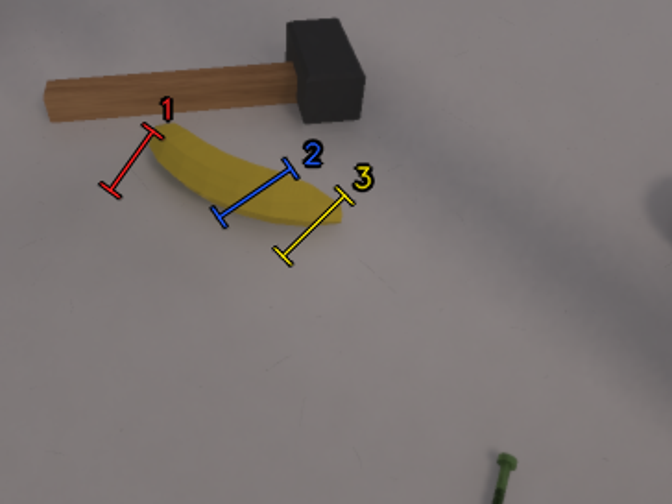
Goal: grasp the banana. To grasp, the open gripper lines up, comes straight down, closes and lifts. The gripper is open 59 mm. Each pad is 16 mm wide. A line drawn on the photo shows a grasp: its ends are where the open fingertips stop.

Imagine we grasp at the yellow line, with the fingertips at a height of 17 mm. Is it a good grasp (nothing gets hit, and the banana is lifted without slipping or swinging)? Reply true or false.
false
